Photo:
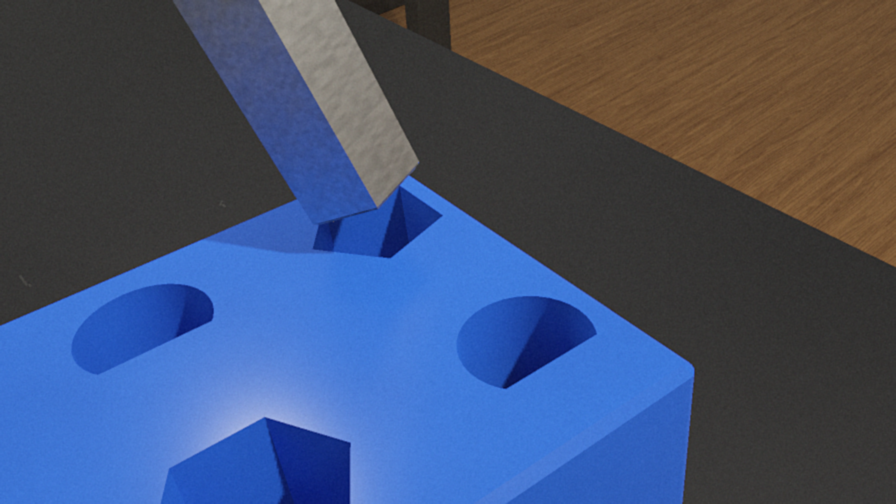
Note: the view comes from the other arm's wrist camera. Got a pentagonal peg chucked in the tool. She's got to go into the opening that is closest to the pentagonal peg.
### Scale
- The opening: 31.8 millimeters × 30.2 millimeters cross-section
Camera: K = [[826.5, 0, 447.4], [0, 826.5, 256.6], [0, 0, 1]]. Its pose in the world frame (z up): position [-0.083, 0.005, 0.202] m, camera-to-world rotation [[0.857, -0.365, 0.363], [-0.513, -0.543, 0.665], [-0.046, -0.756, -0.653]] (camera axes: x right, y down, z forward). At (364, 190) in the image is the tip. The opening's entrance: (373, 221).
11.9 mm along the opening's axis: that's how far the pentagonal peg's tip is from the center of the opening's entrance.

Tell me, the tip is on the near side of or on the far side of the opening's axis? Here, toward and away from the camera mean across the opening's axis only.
near side
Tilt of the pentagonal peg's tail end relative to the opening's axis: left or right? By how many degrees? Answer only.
left, 18°
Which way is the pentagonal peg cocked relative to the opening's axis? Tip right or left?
right
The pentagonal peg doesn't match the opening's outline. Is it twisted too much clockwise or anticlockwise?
anticlockwise
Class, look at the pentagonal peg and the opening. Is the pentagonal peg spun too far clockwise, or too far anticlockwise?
anticlockwise
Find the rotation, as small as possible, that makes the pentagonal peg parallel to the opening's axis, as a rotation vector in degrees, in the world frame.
[12, 14, -1]
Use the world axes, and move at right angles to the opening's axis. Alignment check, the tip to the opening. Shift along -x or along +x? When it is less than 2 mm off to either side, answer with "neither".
+x
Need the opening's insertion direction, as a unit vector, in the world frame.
[0.01, -0.11, -0.99]
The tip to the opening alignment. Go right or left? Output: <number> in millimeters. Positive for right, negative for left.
0.9
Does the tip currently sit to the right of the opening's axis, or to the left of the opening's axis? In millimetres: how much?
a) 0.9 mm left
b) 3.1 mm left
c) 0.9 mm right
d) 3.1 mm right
a
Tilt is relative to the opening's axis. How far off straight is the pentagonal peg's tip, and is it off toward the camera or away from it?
7°, toward the camera
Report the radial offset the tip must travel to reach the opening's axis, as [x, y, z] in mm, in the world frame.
[2.7, 4.7, -0.5]
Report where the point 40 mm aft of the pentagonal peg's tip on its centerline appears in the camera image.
(271, 30)
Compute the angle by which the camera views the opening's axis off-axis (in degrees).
58°
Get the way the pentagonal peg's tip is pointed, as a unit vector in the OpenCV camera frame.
[0.42, 0.77, 0.48]
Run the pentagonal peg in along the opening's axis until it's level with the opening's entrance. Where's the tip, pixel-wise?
(372, 234)
